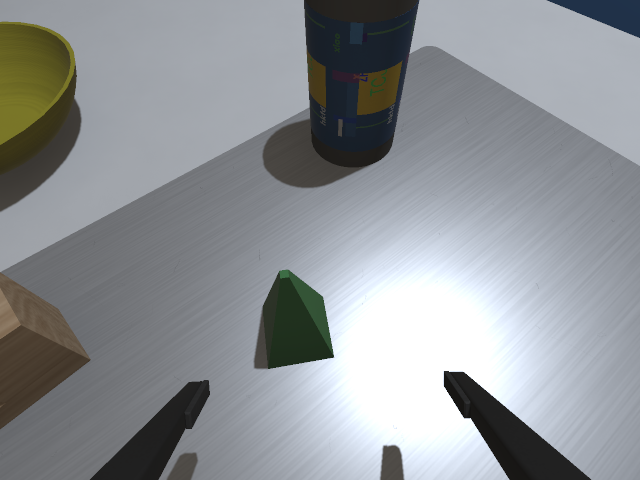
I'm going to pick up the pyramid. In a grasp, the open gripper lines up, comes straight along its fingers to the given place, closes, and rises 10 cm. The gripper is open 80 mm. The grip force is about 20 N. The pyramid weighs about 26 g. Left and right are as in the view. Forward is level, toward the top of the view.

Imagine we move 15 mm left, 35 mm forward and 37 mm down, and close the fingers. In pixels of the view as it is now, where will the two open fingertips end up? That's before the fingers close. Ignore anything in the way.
[211, 326] and [379, 319]

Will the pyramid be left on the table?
No.

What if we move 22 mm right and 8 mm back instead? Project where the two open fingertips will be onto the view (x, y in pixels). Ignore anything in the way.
[273, 412] and [515, 403]

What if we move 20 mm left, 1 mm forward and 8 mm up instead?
[143, 380] and [387, 371]

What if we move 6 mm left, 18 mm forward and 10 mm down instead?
[208, 345] and [412, 337]

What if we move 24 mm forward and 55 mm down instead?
[246, 359] and [406, 352]

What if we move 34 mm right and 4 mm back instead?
[307, 398] and [545, 389]

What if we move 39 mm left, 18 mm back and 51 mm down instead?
[144, 456] and [329, 449]

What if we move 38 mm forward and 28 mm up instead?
[204, 248] and [444, 239]

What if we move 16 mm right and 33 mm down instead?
[268, 403] and [460, 395]
